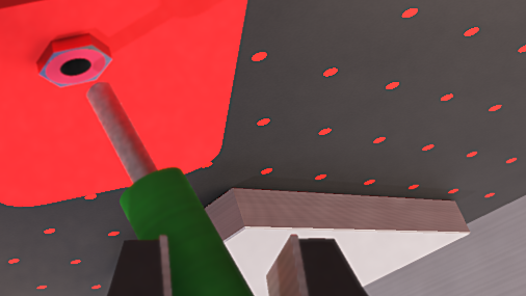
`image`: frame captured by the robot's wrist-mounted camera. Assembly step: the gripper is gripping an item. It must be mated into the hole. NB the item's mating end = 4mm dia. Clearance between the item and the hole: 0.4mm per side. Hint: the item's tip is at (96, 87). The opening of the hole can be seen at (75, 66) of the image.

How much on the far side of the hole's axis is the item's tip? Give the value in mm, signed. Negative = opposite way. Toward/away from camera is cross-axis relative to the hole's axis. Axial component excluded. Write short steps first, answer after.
Tip at (96, 87), hole at (75, 66)
Gap along the axis ≈ 2.7 mm
Pushed straight in, it lands at (93, 72)
Its miss has a component of 9.4 px farther from the camera
Scale that way ≈ 3.53 px/mm
Offset = 9.4 / 3.53 = 2.7 mm
Answer: 2.7
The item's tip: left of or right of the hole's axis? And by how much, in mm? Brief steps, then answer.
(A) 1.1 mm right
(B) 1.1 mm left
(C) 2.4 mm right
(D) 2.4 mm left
Tip at (96, 87), hole at (75, 66)
Gap along the axis ≈ 2.7 mm
Pushed straight in, it lands at (93, 72)
Its miss has a component of 16.0 px right
Scale that way ≈ 6.68 px/mm
Offset = 16.0 / 6.68 = 2.4 mm
Answer: C
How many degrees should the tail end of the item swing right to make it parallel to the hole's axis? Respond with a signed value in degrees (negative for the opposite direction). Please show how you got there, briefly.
Tip at (96, 87)
30 mm back along its center line: (193, 264)
If it were straight, that would be at (144, 282)
The difference has a component of 52.3 px right
At about 7.77 px/mm, that's 52.3 / 7.77 = 6.7 mm
Its tail end leans asin(6.7 / 30) = 13° that way, so its tip points left
Answer: -13
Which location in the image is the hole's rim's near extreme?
(73, 58)
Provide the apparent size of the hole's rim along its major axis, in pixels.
32
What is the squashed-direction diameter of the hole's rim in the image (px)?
17
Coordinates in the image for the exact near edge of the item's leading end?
(95, 82)
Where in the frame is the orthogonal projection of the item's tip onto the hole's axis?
(79, 82)
